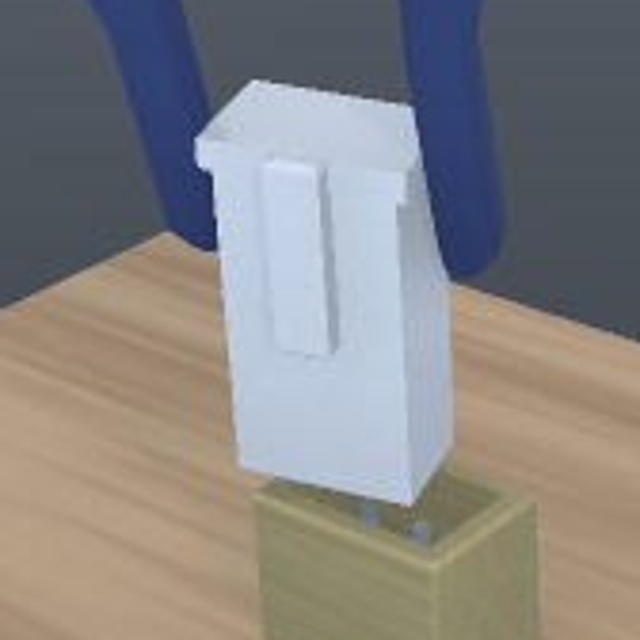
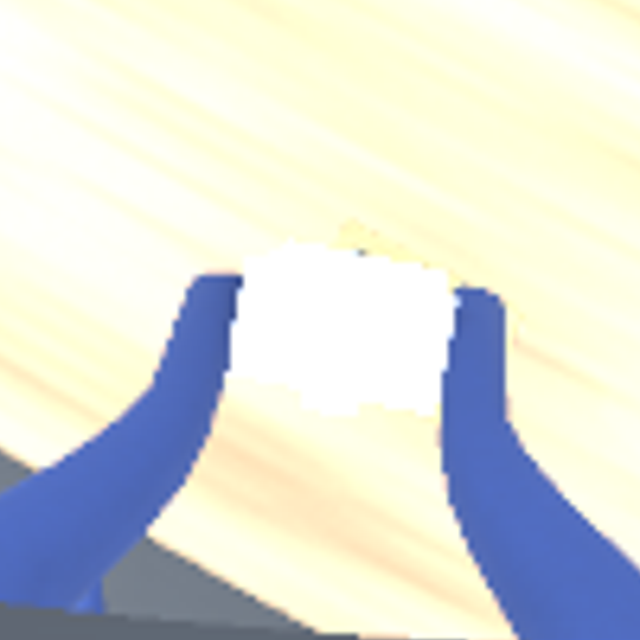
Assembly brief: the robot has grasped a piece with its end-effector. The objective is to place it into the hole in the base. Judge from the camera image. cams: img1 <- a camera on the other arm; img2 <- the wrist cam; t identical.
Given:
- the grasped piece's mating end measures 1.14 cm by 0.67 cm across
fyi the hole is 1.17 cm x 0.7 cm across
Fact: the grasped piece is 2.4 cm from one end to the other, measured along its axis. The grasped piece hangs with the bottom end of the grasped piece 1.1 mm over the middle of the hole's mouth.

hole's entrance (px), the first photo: (393, 491)
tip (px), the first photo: (347, 458)
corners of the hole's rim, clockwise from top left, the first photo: (283, 488), (360, 439), (505, 495), (429, 547)
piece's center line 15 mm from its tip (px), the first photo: (334, 251)
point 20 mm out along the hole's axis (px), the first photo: (376, 189)
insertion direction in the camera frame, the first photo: [0.02, 0.94, 0.33]
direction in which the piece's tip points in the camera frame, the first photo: [0.00, 0.89, 0.45]
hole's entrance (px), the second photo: (403, 326)
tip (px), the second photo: (358, 300)
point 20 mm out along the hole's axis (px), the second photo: (386, 320)
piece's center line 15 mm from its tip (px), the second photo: (347, 322)
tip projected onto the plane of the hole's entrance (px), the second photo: (359, 301)
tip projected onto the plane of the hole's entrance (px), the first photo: (348, 473)
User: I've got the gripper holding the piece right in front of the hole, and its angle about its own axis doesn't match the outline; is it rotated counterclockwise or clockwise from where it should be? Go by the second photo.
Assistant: It's rotated 17° counterclockwise from where it should be.
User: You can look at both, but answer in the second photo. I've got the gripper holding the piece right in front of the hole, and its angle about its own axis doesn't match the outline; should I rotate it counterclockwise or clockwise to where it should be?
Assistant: Rotate it 17° clockwise.
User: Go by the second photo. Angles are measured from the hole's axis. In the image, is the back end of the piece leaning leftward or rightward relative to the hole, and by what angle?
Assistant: Rightward, 2°
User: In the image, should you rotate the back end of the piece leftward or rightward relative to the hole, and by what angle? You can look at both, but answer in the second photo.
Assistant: Leftward, 2°
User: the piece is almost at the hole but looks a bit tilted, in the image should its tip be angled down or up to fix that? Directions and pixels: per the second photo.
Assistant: its tip should be angled down.
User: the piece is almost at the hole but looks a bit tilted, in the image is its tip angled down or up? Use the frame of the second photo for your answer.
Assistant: its tip is angled up.
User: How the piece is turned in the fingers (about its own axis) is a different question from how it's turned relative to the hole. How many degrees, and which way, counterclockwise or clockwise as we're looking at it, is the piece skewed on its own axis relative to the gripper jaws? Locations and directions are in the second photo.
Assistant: 8 degrees clockwise
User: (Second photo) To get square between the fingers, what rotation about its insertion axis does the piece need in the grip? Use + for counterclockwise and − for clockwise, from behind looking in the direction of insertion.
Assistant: 8°
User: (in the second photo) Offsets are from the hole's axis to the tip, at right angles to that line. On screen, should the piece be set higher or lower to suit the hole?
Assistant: lower
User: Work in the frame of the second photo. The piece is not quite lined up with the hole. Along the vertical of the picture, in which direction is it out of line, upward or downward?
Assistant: Upward
